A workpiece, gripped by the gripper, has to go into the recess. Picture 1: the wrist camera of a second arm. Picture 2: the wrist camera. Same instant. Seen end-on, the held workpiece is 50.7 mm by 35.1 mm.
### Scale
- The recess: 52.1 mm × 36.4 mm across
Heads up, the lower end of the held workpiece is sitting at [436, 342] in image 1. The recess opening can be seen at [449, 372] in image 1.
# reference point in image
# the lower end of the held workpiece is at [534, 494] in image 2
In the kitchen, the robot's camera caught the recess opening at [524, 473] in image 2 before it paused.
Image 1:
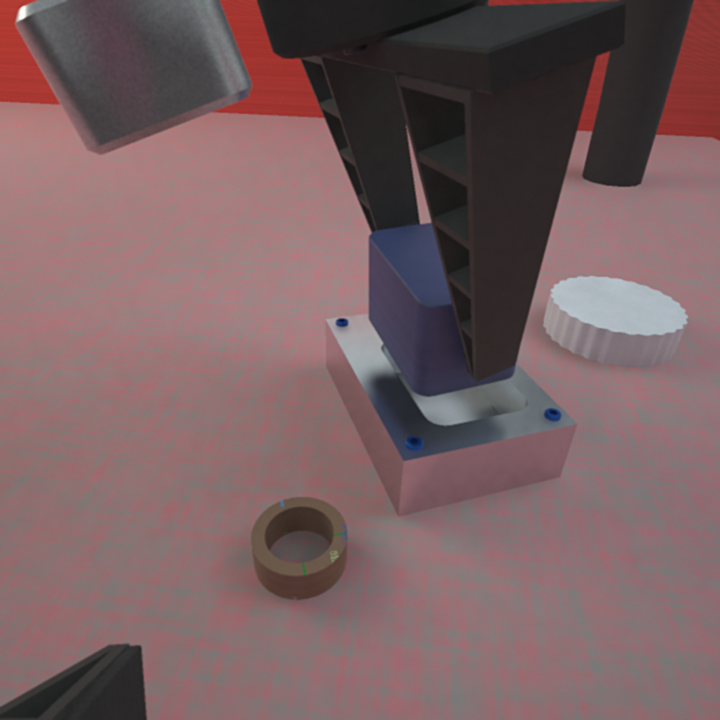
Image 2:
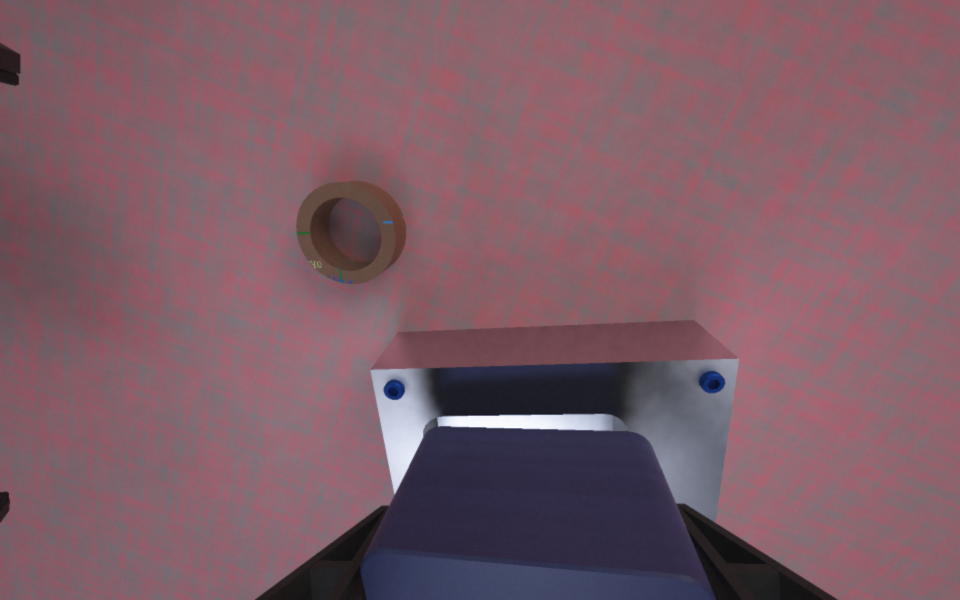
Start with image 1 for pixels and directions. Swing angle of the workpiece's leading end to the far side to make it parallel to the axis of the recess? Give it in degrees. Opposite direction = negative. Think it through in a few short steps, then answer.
Leading end at [436, 342]
20 mm back along its center line: [441, 292]
If it were straight, that would be at [442, 289]
The difference has a component of 2.3 px to the near side
At about 1.35 px/mm, that's 2.3 / 1.35 = 1.7 mm
Its back end leans asin(1.7 / 20) = 5° that way, so its leading end points to the far side
So: -5

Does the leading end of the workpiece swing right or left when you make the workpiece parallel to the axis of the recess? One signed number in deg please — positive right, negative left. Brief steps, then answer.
Leading end at [436, 342]
20 mm back along its center line: [441, 292]
If it were straight, that would be at [442, 289]
The difference has a component of 1.1 px left
At about 3.14 px/mm, that's 1.1 / 3.14 = 0.4 mm
Its back end leans asin(0.4 / 20) = 1° that way, so its leading end points right
So: -1

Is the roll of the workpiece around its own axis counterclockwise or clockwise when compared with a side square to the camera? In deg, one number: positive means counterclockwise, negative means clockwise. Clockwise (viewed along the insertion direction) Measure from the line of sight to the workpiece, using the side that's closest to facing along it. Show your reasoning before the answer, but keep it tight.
Across its leading end, its midline runs from [389, 352] to [481, 333]
Square to the camera, that would run from [386, 338] to [487, 347]
So it's rolled about 28° counterclockwise
So: 28

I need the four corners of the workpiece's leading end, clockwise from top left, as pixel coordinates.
[366, 313], [450, 298], [518, 376], [418, 399]

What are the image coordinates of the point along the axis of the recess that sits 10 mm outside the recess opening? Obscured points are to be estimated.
[452, 348]

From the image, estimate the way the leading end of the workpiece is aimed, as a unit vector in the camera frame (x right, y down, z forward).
[0.01, 0.79, 0.61]

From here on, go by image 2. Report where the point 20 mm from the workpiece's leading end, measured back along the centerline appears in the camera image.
[531, 576]

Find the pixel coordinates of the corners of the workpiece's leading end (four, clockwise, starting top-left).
[421, 425], [651, 432], [645, 561], [437, 544]

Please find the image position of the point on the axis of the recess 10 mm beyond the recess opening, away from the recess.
[525, 504]

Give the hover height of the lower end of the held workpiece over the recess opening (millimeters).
12.1 mm

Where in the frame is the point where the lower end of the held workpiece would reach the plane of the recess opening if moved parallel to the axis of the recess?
[532, 457]

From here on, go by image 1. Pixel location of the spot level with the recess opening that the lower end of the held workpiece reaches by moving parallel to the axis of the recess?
[432, 371]
